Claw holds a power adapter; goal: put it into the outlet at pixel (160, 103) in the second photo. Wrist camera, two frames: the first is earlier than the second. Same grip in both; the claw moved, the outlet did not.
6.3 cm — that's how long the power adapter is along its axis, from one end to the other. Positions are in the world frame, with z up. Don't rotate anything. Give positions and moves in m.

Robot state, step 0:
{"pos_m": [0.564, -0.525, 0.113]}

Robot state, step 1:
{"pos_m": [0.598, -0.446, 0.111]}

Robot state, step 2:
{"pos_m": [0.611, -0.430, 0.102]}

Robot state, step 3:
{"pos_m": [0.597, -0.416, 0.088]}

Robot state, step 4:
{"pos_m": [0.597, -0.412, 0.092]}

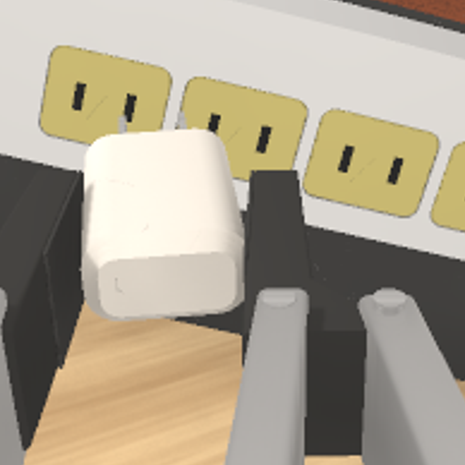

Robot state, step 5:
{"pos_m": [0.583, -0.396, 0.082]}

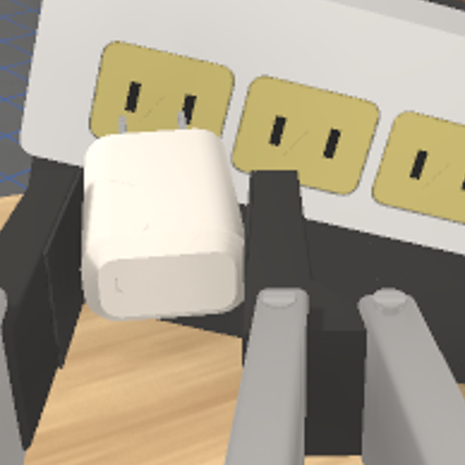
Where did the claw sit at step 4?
[0.597, -0.412, 0.092]

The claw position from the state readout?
[0.583, -0.396, 0.082]
